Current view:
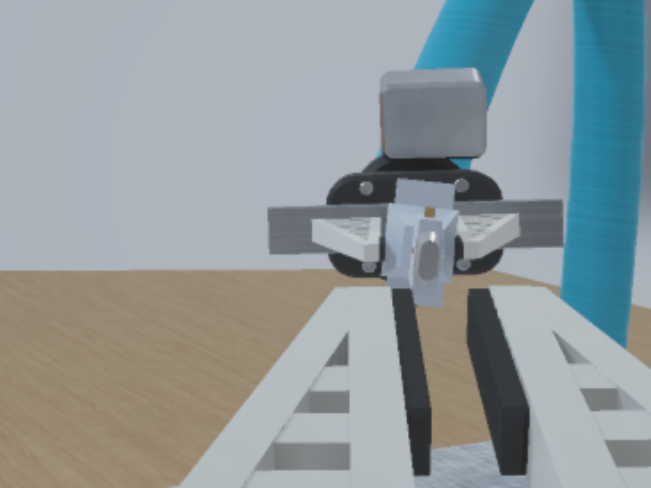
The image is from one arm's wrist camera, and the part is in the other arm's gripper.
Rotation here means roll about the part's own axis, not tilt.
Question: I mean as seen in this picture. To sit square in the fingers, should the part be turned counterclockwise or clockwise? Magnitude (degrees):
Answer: Counterclockwise, 8°
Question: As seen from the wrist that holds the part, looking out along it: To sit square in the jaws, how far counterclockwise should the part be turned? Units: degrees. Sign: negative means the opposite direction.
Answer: -8
